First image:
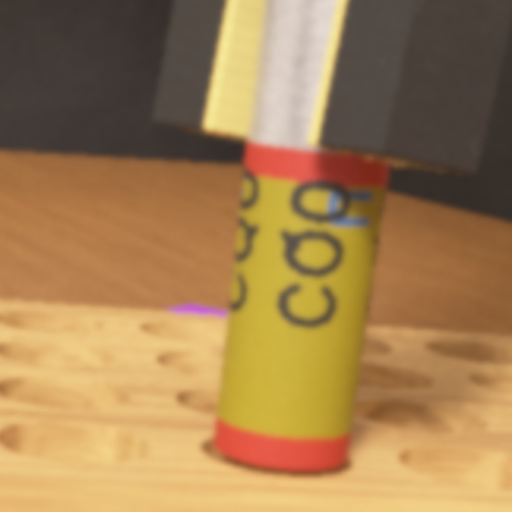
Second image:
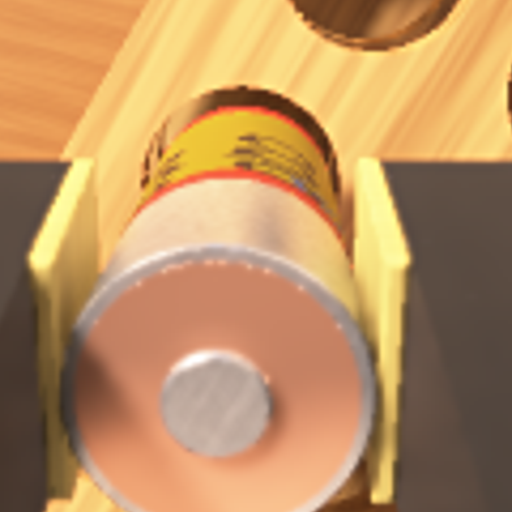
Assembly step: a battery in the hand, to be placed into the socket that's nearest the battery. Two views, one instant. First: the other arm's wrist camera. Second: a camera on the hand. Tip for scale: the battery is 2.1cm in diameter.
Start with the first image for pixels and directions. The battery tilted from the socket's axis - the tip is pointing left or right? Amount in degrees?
0 deg
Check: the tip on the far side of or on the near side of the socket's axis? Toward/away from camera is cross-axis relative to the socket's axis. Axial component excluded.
Far side
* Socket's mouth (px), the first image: [276, 454]
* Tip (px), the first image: [280, 452]
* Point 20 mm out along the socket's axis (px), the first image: [292, 328]
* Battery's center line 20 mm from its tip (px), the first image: [296, 326]
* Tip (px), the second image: [243, 193]
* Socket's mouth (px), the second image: [241, 185]
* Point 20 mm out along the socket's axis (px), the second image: [235, 221]
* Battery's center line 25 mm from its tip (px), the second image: [236, 241]
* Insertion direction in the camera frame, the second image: [0.02, -0.27, 0.96]
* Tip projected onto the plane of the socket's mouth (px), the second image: [243, 192]
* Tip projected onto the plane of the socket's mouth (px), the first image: [279, 453]
